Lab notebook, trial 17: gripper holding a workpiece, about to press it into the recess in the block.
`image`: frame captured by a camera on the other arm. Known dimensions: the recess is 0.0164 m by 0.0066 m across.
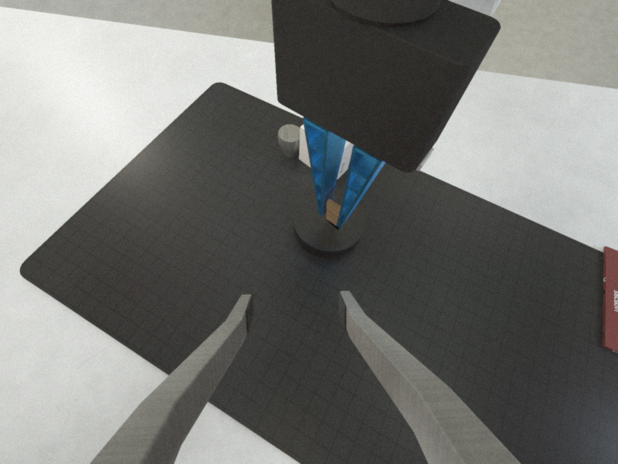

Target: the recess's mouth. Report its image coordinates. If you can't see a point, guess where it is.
(333, 222)
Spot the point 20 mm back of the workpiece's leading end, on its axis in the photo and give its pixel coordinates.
(333, 213)
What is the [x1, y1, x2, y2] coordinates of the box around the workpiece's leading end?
[326, 215, 340, 227]
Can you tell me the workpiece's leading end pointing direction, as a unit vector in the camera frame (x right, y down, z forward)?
[0.06, 0.29, 0.96]
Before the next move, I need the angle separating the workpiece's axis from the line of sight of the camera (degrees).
19.6
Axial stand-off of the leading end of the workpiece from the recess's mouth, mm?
7.5 mm
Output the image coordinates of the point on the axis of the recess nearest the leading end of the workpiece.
(334, 219)
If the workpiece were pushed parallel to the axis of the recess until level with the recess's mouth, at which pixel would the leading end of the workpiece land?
(332, 224)
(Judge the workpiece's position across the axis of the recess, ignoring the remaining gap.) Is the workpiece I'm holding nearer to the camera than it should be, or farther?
It's nearer than it should be.
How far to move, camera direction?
2.8 mm away from the camera.
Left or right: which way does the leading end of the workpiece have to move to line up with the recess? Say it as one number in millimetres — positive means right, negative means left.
0.9
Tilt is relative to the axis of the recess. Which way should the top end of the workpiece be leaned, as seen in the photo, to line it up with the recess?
Right
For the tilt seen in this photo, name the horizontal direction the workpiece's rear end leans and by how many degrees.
Left, 3.7°
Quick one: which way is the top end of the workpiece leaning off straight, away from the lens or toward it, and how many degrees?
Toward the lens, 10.2°
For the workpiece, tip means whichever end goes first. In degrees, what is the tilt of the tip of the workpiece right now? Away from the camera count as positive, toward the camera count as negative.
+10.2°
